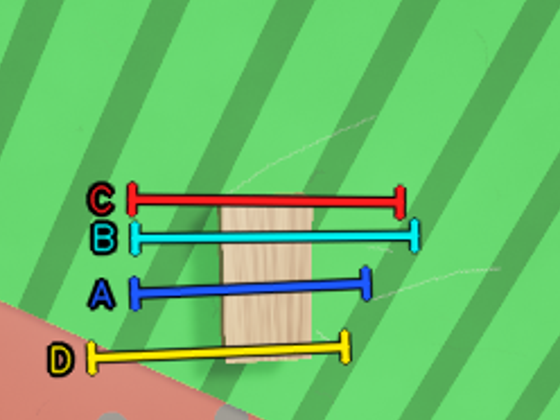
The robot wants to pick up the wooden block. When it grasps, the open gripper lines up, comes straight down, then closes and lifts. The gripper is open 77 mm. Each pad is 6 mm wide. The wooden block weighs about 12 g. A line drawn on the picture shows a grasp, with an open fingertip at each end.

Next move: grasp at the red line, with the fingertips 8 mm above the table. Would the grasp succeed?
Yes.
